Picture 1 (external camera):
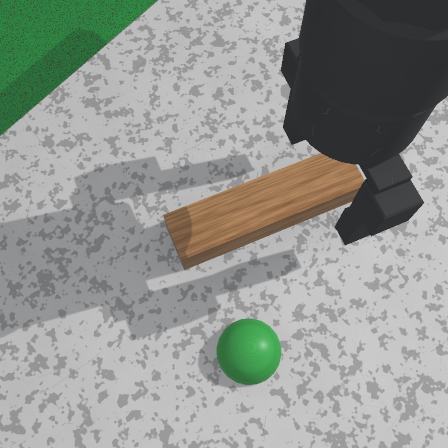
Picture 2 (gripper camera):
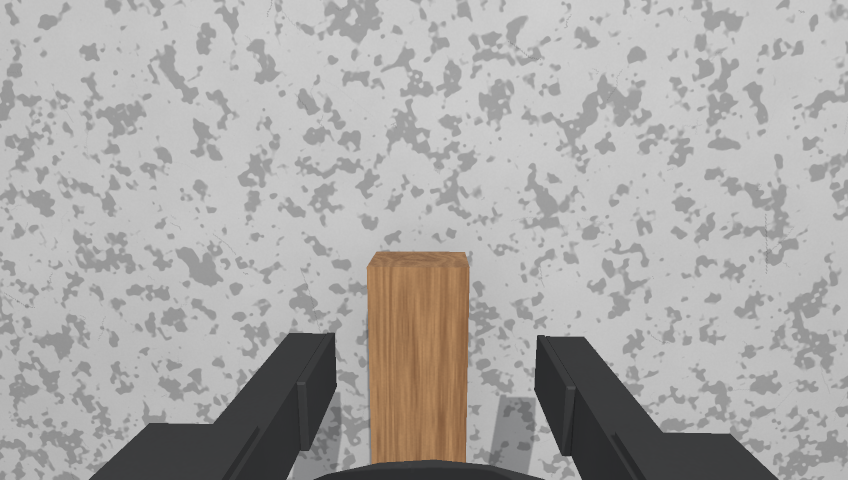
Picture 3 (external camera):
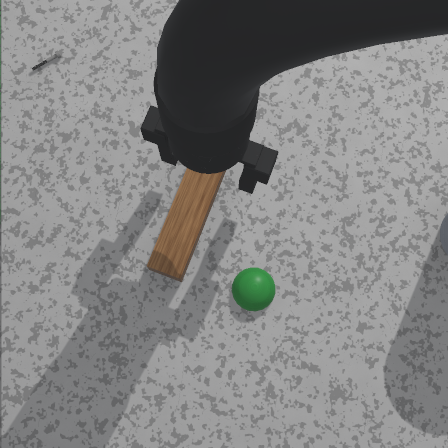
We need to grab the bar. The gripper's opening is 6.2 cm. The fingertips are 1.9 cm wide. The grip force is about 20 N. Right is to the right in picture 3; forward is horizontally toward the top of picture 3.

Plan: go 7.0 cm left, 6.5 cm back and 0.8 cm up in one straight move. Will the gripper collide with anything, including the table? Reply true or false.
false
